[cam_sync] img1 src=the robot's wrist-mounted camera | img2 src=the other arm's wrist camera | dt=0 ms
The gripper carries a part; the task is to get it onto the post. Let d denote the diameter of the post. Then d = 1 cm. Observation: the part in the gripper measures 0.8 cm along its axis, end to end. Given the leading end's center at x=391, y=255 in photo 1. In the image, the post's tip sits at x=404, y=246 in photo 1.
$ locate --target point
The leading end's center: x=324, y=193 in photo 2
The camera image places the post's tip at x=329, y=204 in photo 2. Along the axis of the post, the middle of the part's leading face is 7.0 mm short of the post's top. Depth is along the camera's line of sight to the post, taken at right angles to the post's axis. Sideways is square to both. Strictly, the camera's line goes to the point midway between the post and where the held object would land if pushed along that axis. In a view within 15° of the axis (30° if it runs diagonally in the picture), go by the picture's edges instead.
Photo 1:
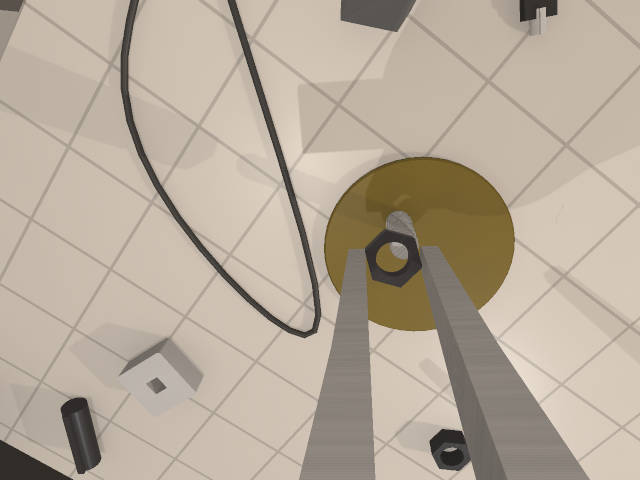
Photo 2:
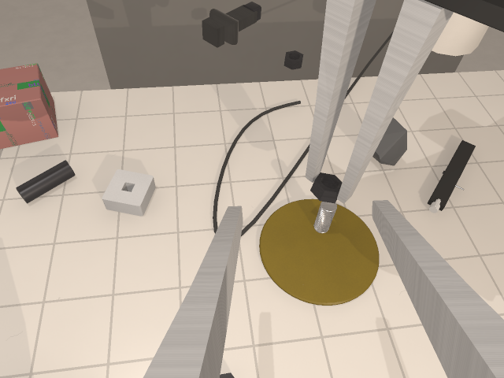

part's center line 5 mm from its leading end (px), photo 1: x=392, y=257
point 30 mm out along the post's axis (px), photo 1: x=414, y=287
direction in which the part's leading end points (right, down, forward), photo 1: [0.07, -0.09, 0.99]
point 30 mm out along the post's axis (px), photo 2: x=340, y=172
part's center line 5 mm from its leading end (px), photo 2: x=327, y=187
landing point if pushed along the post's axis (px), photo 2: x=322, y=200
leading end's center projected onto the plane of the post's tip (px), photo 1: x=390, y=247

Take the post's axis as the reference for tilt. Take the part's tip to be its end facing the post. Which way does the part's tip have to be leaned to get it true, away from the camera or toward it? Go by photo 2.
Away

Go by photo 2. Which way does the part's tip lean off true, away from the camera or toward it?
Toward

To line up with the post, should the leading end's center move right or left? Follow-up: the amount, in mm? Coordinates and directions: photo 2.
right, 4.6 mm

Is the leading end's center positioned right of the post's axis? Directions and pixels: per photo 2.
no

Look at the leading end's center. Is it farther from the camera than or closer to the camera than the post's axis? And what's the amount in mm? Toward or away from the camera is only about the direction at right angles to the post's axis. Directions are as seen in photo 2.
farther, 1.7 mm

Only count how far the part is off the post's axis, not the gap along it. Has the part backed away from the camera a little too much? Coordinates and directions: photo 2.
Yes

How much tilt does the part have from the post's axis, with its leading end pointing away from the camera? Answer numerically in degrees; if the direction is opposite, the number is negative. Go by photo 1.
15.3

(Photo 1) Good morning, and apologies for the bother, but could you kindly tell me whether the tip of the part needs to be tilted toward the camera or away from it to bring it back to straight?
Toward
